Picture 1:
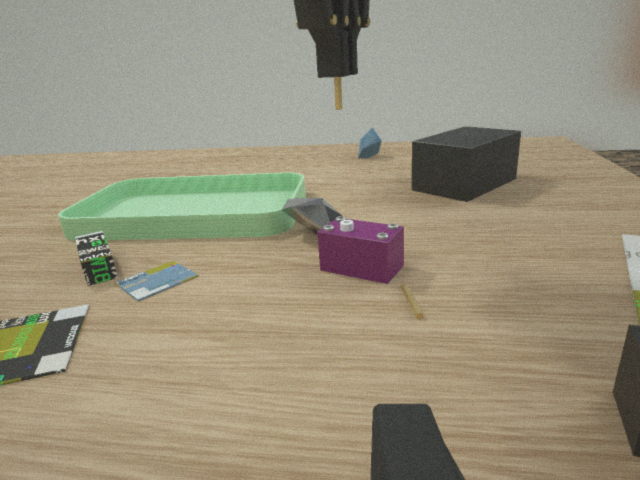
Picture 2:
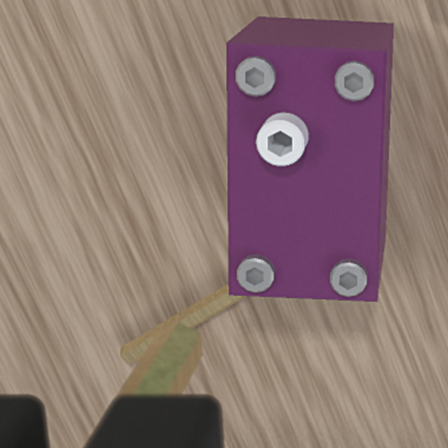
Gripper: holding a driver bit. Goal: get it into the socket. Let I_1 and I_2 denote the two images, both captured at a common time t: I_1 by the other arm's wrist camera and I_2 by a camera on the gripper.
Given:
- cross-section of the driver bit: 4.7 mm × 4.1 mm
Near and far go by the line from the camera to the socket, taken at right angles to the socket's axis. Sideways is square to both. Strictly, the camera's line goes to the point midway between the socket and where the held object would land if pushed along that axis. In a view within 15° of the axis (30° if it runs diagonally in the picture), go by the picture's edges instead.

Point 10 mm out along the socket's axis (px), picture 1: x=346, y=207
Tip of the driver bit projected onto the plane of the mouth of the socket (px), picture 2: x=297, y=125
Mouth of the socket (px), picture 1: x=346, y=222
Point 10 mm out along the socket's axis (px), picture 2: x=269, y=162
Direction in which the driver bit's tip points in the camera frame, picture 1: [0.06, 0.89, 0.44]
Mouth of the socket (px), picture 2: x=280, y=143
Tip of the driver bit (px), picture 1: x=338, y=109
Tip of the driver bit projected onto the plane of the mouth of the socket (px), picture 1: x=344, y=219
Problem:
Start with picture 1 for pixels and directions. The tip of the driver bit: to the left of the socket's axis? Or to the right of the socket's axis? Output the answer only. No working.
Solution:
Left
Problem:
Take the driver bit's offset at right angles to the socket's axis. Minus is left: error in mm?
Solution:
-2 mm
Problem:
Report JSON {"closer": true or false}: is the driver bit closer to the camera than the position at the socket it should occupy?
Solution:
{"closer": false}
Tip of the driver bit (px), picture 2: x=181, y=341
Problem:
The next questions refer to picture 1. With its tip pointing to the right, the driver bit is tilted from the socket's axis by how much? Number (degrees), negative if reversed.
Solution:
-0.7
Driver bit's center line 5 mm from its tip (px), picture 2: x=162, y=374
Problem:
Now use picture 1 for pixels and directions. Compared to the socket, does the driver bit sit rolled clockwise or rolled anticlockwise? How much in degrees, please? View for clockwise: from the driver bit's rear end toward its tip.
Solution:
Anticlockwise, 2.8 deg
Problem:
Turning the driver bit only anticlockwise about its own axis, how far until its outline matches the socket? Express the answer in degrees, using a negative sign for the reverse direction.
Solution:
-2.8
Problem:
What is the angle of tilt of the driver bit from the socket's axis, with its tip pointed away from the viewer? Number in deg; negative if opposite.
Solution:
+3.5
